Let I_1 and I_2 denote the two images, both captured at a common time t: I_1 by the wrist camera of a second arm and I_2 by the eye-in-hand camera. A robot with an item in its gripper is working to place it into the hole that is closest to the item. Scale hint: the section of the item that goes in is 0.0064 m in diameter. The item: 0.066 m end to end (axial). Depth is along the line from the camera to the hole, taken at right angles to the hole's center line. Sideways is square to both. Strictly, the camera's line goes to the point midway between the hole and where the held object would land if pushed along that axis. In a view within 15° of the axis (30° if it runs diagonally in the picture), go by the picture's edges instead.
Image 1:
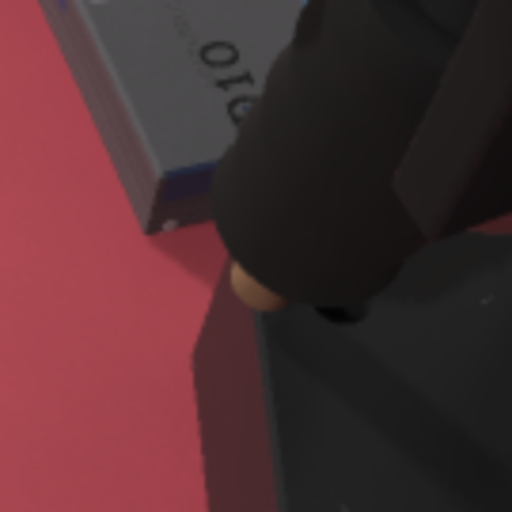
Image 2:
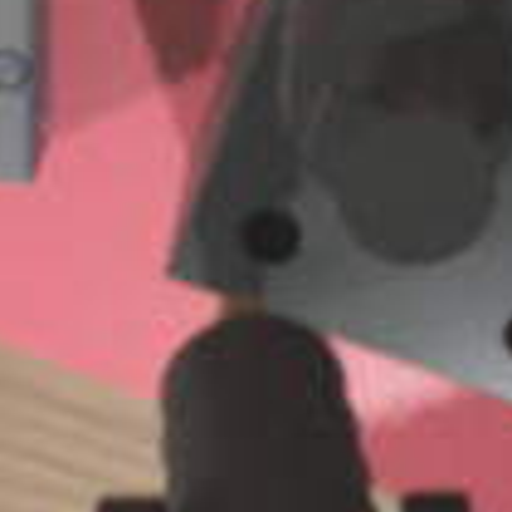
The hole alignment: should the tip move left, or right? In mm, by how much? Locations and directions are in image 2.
Right, 2.1 mm
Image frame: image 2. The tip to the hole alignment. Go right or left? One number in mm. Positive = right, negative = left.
2.1
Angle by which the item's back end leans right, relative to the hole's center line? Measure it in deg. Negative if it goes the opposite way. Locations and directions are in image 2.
7
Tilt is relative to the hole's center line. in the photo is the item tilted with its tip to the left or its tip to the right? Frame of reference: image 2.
left
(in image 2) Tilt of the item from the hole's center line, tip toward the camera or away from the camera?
Away
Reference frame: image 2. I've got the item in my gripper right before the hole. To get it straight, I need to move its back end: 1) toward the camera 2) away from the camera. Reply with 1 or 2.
2
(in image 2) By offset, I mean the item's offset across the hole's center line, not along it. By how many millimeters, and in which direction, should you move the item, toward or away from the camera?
8.3 mm toward the camera
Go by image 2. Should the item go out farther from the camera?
No
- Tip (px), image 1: x=262, y=281
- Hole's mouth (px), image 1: x=340, y=295
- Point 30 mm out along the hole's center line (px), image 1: x=428, y=120
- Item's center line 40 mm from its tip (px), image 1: x=412, y=69
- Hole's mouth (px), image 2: x=270, y=237
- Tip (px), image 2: x=242, y=319
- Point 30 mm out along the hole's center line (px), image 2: x=257, y=398
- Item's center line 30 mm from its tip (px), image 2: x=267, y=485
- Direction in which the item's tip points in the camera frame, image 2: [-0.10, -0.56, 0.82]
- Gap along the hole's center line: 2.8 mm
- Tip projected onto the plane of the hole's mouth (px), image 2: x=243, y=306
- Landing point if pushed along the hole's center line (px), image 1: x=256, y=296
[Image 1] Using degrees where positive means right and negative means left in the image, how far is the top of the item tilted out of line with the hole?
6°
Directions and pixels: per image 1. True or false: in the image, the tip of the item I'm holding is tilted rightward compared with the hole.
False
